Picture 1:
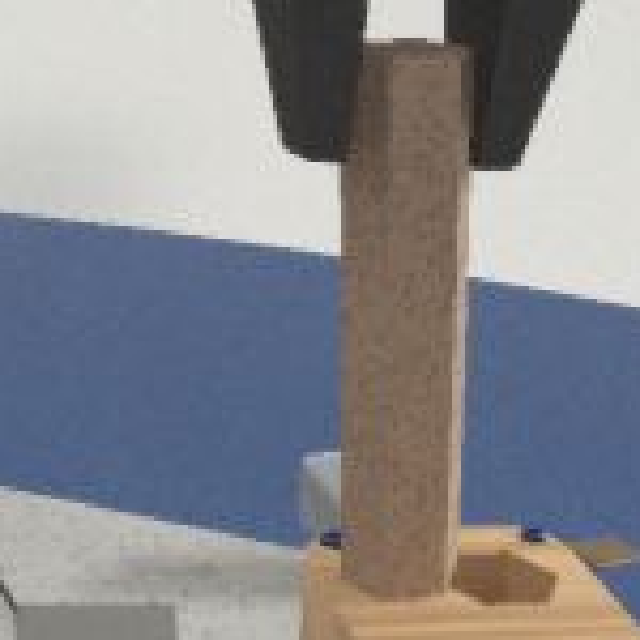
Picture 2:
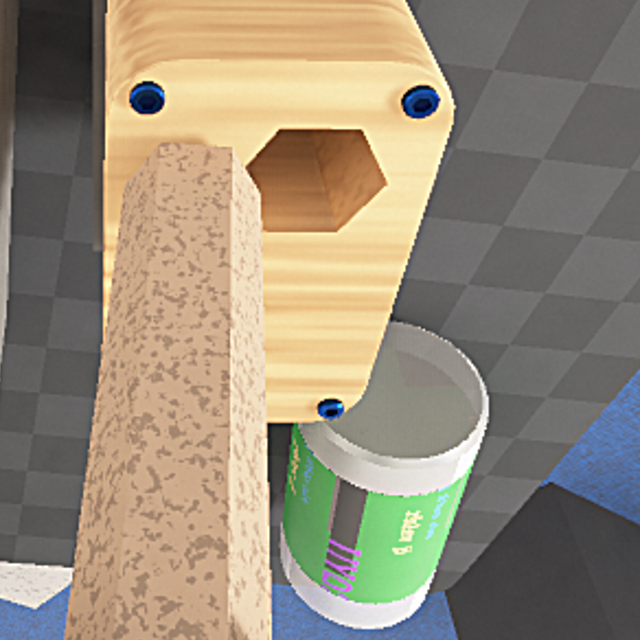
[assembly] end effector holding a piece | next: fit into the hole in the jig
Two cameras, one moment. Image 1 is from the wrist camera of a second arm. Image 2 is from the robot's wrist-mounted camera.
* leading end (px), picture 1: [399, 574]
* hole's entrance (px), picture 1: [496, 577]
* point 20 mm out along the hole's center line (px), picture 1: [512, 462]
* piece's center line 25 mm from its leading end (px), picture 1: [402, 430]
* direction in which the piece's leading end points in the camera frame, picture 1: [0.02, 0.82, 0.57]
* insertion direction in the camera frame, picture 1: [-0.06, 0.86, 0.50]
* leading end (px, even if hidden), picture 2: [192, 186]
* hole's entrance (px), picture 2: [309, 183]
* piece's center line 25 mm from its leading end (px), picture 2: [184, 327]
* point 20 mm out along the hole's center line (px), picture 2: [336, 286]
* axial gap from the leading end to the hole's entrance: 1.0 mm
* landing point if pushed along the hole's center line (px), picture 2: [192, 181]
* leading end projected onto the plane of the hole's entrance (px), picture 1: [398, 580]
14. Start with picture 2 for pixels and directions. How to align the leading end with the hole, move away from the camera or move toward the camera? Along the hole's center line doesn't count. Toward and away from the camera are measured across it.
away
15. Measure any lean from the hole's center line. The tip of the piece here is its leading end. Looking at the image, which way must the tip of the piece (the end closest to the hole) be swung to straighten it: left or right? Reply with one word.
left
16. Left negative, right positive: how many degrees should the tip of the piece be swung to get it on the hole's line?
-6°
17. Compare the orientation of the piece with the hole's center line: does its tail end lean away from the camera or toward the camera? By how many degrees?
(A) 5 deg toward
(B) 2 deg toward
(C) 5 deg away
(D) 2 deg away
D
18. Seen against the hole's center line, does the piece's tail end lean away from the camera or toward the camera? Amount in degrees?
2 deg away
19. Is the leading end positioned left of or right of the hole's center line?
left
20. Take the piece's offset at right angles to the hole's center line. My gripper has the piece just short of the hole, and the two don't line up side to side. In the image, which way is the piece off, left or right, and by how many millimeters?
Left, 16.2 mm
